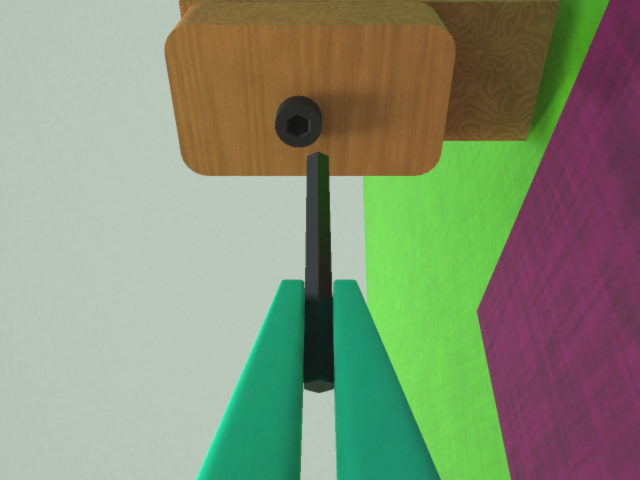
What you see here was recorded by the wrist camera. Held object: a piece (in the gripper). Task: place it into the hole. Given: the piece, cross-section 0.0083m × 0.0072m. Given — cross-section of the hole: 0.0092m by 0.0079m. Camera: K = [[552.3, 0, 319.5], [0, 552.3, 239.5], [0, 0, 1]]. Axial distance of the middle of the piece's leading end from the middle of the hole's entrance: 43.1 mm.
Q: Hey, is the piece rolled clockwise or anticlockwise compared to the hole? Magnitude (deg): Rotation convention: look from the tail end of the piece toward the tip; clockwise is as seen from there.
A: 0°

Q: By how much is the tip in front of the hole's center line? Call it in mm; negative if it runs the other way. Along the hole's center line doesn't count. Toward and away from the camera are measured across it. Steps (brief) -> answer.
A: Tip at (317, 160), hole at (298, 126)
Gap along the axis ≈ 43.1 mm
Pushed straight in, it lands at (318, 108)
Its miss has a component of 19.2 px toward the viewer
Scale that way ≈ 2.37 px/mm
Offset = 19.2 / 2.37 = 8.1 mm
So: 8.1

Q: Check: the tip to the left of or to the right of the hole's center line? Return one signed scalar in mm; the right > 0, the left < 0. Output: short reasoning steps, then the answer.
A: Tip at (317, 160), hole at (298, 126)
Gap along the axis ≈ 43.1 mm
Pushed straight in, it lands at (318, 108)
Its miss has a component of 18.9 px to the right
Scale that way ≈ 2.53 px/mm
Offset = 18.9 / 2.53 = 7.5 mm
So: 7.5

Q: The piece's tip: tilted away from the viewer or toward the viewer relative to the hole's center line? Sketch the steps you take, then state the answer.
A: If it were straight, the piece would be seen about 28° from end-on
It's seen about 41° from end-on
Its tail end leans 41 - 28 = 13° away from the viewer, so its tip points toward the viewer
So: Toward

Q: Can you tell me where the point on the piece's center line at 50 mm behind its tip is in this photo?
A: (318, 283)

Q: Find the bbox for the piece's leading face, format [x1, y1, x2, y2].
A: [308, 152, 327, 167]

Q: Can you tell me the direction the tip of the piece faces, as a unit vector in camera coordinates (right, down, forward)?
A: [-0.01, -0.76, 0.65]

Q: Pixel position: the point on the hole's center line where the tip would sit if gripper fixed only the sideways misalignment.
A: (294, 180)

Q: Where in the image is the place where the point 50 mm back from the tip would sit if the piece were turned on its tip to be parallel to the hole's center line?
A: (317, 252)
